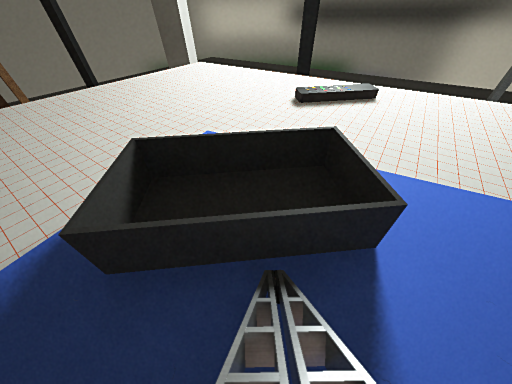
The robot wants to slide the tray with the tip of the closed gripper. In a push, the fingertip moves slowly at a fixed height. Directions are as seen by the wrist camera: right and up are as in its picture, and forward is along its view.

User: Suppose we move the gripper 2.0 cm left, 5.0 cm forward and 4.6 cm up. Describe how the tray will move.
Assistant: It slides along with almost no turn.

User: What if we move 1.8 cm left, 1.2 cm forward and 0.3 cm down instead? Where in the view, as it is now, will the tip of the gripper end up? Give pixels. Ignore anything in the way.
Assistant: [246, 275]
